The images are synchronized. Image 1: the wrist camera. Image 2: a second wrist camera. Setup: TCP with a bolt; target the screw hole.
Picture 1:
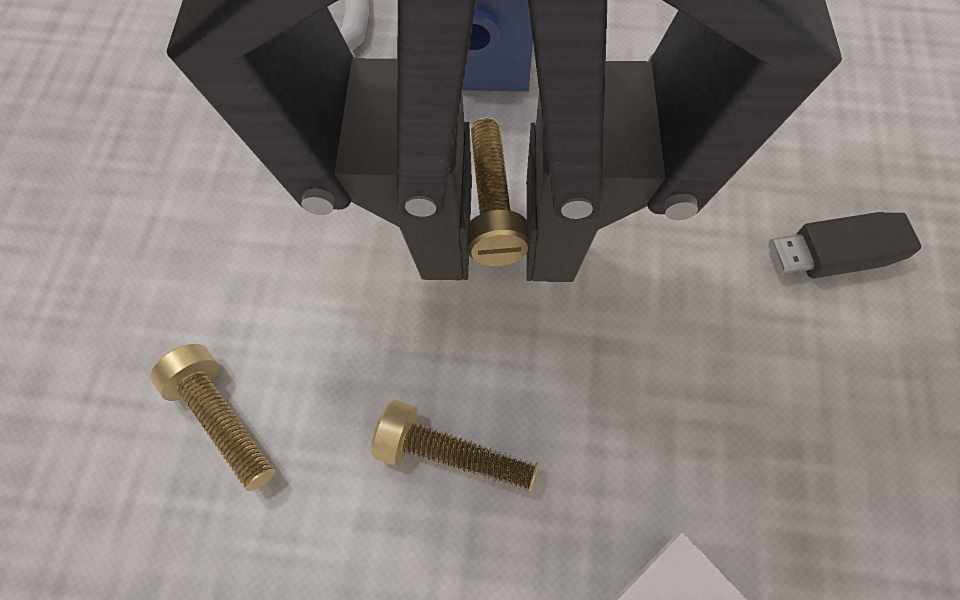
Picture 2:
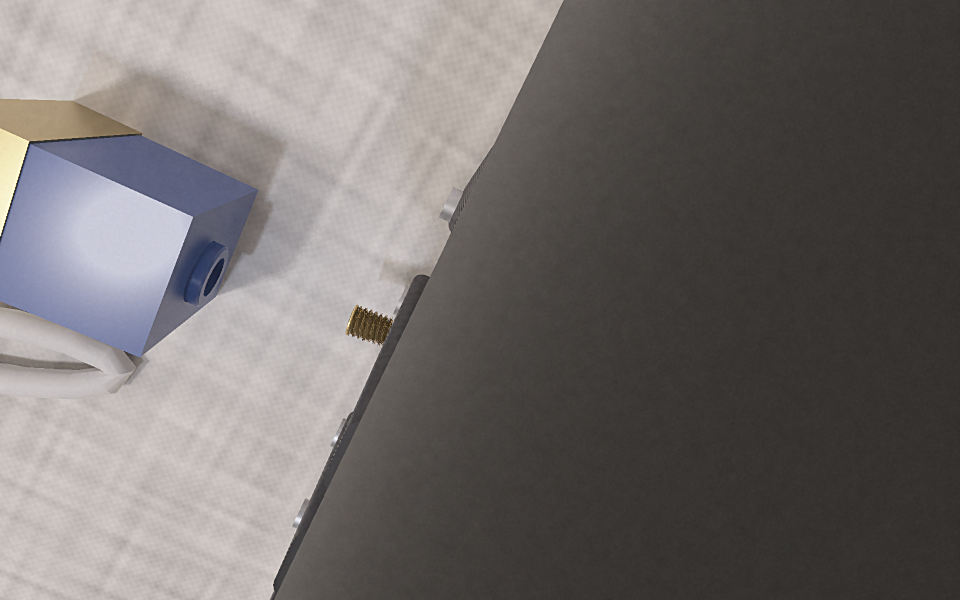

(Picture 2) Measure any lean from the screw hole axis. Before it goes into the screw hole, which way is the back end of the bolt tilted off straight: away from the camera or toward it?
The back end is tilted 7° toward the camera.

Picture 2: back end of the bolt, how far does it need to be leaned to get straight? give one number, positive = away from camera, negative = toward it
+7°

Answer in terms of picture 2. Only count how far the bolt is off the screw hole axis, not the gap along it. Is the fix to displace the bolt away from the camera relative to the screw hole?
Yes

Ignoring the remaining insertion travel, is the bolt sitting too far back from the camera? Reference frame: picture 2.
No.

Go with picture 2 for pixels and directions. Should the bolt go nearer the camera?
No

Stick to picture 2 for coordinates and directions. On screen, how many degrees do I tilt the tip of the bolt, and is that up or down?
4°, up

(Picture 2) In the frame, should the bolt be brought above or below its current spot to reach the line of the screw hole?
Below

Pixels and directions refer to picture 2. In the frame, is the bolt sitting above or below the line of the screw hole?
Above

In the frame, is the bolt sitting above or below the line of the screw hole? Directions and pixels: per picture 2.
Above
